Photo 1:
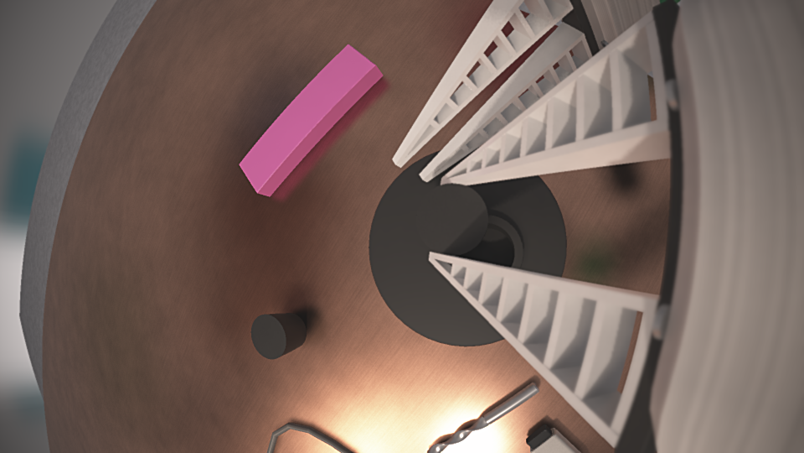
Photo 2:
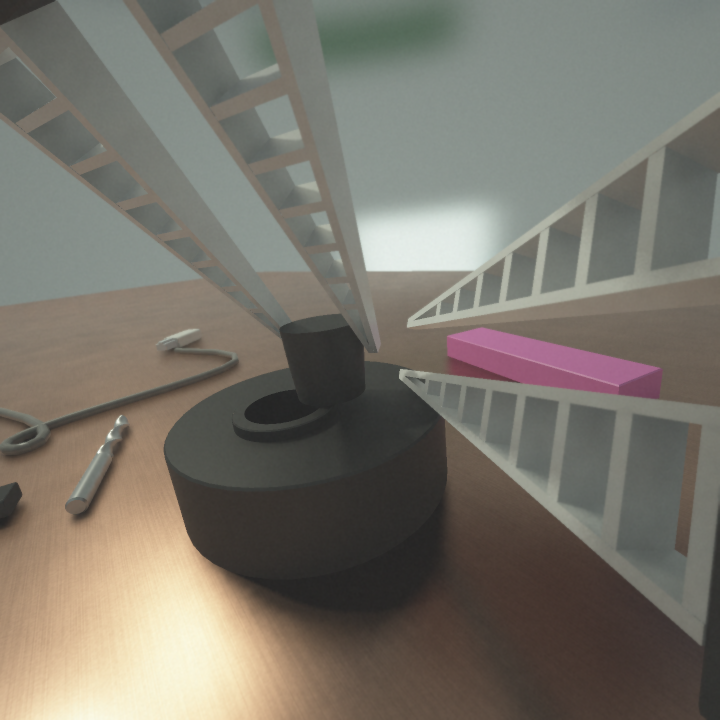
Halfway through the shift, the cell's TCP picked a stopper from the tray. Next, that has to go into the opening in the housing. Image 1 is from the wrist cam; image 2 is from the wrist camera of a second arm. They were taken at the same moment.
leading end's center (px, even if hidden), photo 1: (460, 224)
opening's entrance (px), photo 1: (484, 252)
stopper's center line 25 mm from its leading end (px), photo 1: (452, 219)
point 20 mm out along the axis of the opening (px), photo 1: (482, 251)
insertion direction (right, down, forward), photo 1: [0.29, 0.12, 0.95]
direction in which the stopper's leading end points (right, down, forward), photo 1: [0.29, 0.10, 0.95]
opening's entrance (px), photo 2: (285, 405)
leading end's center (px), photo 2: (332, 391)
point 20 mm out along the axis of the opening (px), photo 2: (275, 351)
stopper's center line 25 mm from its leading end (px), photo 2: (321, 326)
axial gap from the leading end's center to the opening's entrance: 0.4 mm
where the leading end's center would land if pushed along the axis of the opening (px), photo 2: (332, 392)
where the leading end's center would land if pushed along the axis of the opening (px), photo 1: (460, 224)

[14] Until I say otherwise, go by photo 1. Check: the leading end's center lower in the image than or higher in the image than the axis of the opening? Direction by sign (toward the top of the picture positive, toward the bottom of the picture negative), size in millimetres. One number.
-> 13.6

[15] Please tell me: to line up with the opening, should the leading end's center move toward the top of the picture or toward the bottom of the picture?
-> down

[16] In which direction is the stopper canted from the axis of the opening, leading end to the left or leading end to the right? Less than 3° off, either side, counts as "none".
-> none
